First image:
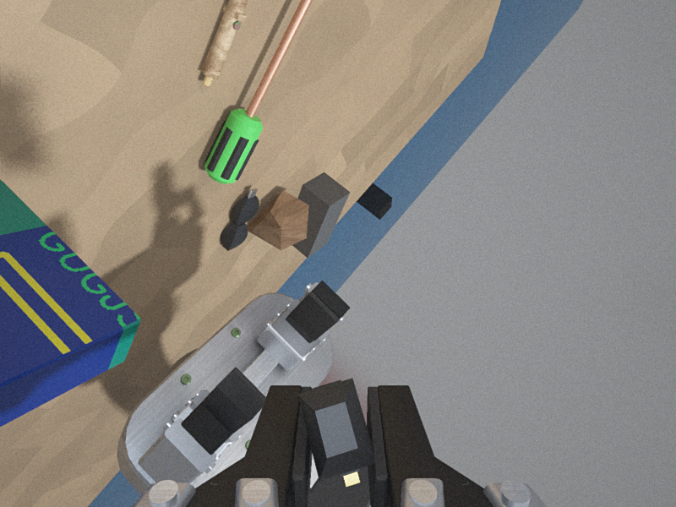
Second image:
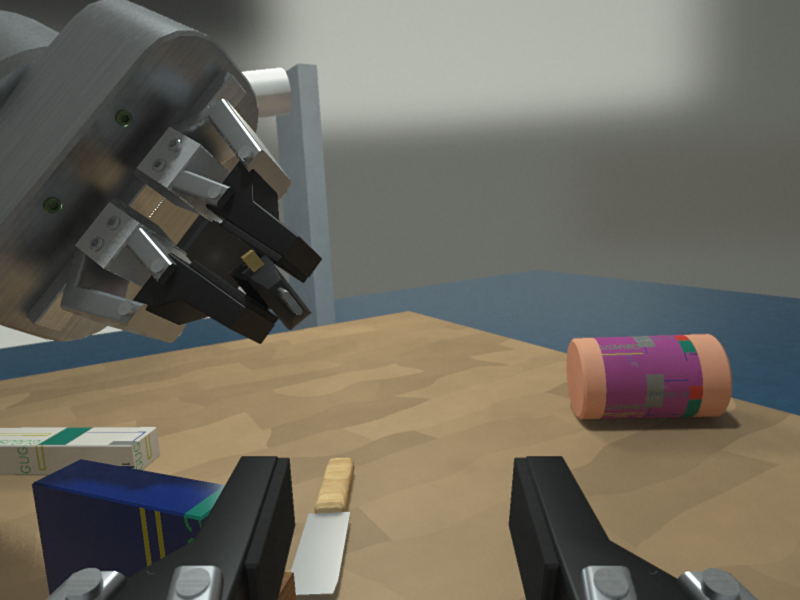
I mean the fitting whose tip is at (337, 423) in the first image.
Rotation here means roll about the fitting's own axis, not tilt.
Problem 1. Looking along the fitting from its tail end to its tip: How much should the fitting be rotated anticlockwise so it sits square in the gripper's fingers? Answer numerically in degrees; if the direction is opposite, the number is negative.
-16
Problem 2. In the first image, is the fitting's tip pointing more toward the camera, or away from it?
Away
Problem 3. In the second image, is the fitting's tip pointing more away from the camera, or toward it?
Toward
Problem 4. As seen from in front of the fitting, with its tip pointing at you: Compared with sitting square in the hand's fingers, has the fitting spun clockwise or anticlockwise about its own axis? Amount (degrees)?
16° clockwise
